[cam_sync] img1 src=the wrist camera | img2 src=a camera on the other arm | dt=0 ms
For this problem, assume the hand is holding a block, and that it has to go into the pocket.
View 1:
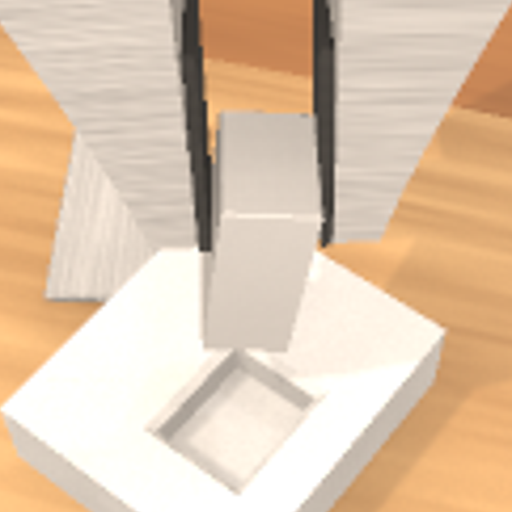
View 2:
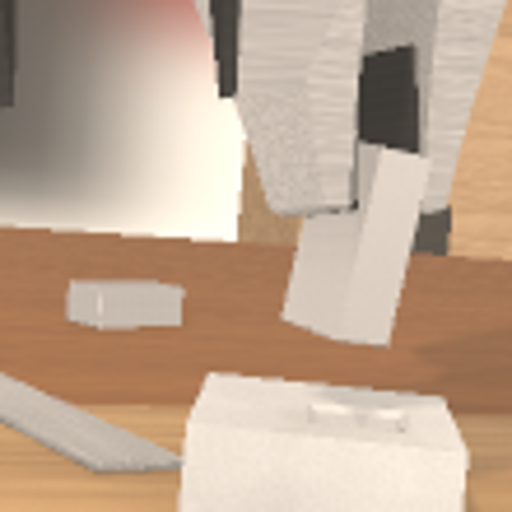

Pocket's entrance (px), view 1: (236, 410)
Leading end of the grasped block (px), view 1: (243, 303)
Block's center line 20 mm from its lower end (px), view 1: (259, 220)
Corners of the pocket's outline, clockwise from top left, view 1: (236, 341), (316, 393), (236, 484), (156, 427)
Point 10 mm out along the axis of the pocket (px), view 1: (235, 373)
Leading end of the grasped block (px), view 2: (333, 333)
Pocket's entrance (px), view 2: (358, 417)
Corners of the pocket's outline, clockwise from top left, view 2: (315, 403), (400, 412), (405, 432), (314, 422)
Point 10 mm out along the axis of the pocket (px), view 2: (364, 355)
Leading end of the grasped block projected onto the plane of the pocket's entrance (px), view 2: (326, 404)
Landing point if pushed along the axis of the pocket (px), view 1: (244, 350)
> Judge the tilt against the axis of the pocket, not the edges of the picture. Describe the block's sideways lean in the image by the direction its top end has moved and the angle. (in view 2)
Right, 7.5°
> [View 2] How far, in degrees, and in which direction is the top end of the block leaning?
7.5° to the right
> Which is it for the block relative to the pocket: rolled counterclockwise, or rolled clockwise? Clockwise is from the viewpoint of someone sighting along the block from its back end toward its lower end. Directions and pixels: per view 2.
Counterclockwise
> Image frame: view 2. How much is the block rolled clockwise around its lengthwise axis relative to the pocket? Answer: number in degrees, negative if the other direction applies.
-39.7
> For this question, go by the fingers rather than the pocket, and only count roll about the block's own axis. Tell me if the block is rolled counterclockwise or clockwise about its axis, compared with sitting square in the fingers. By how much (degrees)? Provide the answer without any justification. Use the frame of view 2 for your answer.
0.3° clockwise
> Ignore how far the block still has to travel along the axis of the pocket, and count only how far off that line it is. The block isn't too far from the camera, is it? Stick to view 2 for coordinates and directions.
Yes, it is.
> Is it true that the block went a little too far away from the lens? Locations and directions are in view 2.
Yes
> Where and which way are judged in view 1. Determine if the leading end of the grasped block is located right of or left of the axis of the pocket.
Right
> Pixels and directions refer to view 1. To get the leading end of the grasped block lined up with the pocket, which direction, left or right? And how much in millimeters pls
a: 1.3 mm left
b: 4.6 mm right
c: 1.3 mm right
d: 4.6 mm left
a
